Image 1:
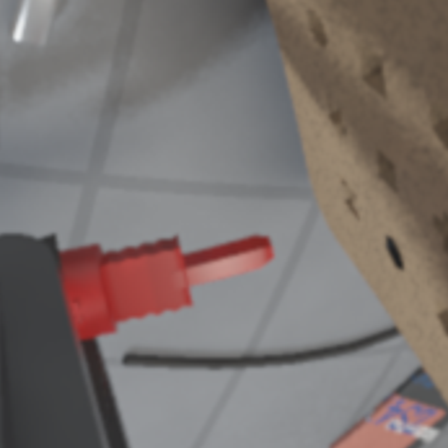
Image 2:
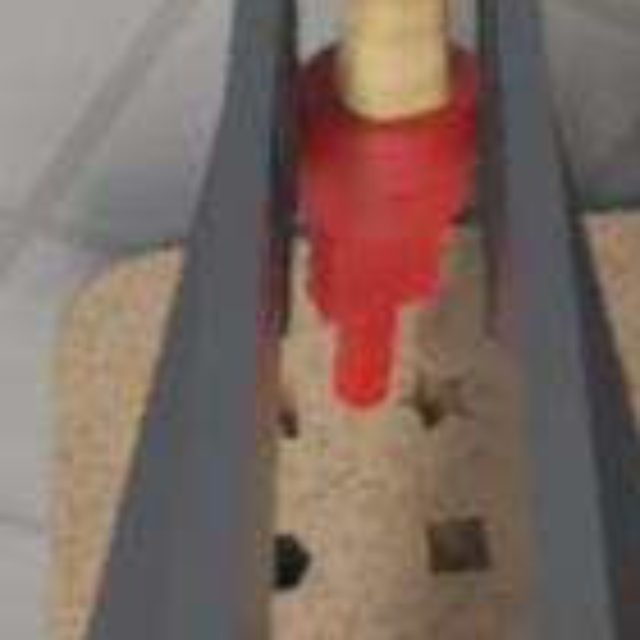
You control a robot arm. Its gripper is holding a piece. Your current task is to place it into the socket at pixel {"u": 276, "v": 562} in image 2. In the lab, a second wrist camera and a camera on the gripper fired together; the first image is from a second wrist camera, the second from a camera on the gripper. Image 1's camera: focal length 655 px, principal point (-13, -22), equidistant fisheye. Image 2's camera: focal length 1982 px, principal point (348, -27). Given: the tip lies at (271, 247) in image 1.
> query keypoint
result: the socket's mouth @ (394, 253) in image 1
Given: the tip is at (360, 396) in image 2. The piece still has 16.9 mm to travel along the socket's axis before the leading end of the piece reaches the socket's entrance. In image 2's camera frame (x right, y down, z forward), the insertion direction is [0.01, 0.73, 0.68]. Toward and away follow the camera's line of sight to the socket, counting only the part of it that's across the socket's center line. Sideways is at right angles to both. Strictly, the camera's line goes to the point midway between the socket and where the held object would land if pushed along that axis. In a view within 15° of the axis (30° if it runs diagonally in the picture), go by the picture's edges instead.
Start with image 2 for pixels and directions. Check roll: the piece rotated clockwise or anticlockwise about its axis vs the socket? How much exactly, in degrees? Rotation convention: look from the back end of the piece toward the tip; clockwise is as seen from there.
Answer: Anticlockwise, 17°

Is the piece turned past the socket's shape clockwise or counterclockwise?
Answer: counterclockwise

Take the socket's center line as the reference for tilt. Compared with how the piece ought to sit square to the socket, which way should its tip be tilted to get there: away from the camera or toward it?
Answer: Away from the camera

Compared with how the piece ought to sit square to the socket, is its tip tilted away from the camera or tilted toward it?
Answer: Toward it

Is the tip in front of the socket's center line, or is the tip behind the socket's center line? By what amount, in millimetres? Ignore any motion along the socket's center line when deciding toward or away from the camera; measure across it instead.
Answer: Behind, 4.8 mm

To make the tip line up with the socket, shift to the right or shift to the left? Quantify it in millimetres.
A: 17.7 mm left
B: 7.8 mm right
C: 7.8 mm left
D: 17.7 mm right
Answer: C

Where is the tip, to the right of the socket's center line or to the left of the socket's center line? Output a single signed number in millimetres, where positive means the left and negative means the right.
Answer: -7.8

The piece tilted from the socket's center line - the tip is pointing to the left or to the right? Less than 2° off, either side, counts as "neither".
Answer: Left

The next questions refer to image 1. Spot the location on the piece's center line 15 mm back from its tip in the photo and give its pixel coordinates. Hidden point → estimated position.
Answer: (167, 275)

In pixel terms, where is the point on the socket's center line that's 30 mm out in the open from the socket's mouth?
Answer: (203, 339)

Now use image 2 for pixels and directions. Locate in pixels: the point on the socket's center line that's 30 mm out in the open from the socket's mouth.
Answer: (261, 352)

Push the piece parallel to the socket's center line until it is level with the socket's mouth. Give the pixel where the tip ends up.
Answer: (362, 508)

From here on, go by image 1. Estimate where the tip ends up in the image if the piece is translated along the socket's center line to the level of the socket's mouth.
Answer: (376, 196)
